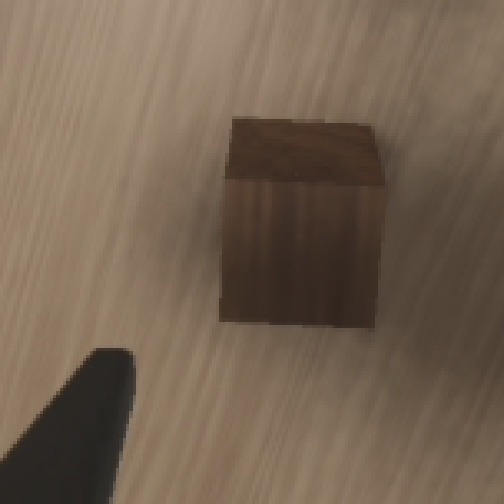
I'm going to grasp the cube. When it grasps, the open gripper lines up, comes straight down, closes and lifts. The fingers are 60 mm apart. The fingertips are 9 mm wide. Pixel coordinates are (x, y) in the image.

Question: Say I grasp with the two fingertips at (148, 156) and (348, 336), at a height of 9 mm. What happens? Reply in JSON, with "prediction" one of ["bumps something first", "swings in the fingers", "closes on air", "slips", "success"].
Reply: {"prediction": "slips"}
